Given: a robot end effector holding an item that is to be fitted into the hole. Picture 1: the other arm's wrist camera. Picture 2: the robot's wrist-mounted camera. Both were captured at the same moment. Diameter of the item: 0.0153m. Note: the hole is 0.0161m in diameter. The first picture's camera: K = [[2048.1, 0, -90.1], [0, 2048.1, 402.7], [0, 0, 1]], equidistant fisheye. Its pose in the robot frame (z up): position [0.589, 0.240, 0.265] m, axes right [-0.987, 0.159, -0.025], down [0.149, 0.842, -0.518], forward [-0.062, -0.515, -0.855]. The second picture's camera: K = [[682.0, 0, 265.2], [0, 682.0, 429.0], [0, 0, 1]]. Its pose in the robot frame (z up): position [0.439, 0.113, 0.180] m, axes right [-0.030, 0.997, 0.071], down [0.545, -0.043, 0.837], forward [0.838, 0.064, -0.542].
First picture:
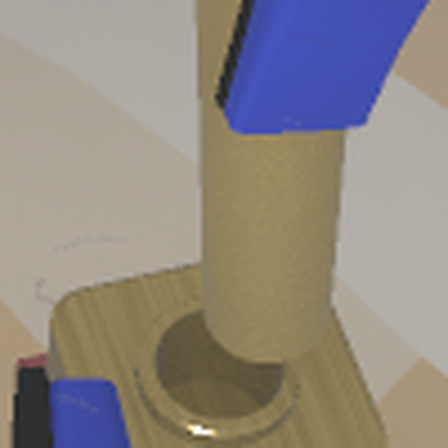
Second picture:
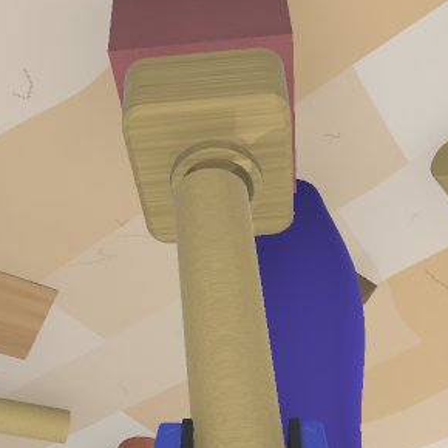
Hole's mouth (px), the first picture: x=220, y=363
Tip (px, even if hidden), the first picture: x=266, y=309
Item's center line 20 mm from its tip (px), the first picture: x=270, y=220
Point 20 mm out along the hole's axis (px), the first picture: x=238, y=269
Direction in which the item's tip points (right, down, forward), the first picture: [0.13, 0.45, 0.88]
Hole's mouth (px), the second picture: x=217, y=190
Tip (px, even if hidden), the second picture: x=210, y=195
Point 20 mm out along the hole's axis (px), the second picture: x=220, y=254
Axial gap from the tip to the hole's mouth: 8.2 mm
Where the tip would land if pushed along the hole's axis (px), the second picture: x=209, y=169
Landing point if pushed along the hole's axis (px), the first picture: x=258, y=346

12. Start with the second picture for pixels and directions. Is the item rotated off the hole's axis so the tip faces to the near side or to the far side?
Near side

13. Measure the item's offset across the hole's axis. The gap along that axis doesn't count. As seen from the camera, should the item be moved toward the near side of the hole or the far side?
far

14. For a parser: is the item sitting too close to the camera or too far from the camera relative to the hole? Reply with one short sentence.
It is too close to the camera.

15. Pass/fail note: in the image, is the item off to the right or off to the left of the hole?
Off to the left

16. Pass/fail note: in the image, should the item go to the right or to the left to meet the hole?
To the right

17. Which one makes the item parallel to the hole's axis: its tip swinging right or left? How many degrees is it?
3 degrees right

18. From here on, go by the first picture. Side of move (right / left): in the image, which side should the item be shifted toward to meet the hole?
Left

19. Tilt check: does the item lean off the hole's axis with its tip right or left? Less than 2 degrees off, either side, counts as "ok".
Right

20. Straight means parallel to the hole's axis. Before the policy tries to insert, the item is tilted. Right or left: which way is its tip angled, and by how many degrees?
Right, 5 degrees
